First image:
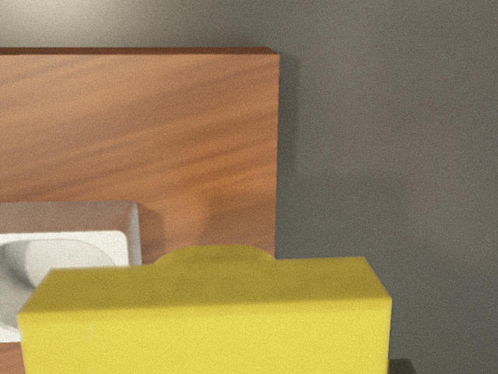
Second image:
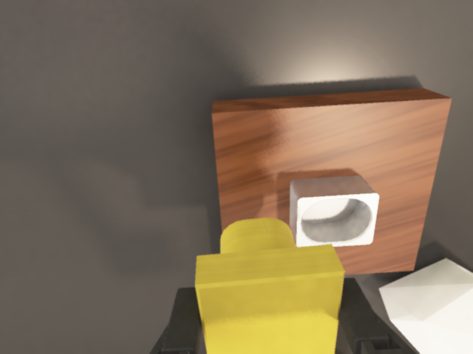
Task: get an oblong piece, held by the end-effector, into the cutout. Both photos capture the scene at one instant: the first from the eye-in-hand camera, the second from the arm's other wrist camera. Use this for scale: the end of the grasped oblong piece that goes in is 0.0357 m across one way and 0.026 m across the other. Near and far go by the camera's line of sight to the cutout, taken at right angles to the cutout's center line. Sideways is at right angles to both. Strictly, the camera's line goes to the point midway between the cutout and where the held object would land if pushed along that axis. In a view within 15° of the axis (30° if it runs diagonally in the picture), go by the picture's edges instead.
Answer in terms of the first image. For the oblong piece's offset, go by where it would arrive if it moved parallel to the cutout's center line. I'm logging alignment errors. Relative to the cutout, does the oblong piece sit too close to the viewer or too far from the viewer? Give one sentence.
It sits too close to the viewer.
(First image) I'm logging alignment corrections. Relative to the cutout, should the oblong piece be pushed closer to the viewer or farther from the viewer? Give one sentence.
It should be pushed farther from the viewer.
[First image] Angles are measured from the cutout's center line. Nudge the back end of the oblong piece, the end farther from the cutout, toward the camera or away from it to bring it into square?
Away from it
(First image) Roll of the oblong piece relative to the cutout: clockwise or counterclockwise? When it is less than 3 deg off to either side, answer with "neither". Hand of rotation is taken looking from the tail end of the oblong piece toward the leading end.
neither
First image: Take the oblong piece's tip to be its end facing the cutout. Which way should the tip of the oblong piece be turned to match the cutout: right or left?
Left
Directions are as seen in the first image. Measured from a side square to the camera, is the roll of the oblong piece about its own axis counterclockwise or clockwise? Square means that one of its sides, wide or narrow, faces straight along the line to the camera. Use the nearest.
counterclockwise
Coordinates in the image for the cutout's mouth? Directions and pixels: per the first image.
[48, 288]
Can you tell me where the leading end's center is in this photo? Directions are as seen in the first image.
[216, 294]
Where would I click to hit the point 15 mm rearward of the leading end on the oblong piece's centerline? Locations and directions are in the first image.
[215, 328]
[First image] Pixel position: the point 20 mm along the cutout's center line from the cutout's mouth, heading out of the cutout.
[21, 337]
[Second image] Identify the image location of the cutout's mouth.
[336, 222]
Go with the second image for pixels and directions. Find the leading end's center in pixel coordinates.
[256, 239]
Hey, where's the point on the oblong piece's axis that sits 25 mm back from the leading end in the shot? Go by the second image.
[262, 277]
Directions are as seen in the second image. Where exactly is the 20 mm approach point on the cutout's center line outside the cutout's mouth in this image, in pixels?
[349, 245]
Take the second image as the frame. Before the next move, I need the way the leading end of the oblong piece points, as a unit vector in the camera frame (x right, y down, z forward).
[-0.06, -0.49, 0.87]
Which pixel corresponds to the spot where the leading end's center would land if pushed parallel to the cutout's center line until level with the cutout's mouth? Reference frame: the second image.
[254, 230]
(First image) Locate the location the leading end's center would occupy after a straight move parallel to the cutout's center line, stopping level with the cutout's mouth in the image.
[215, 276]
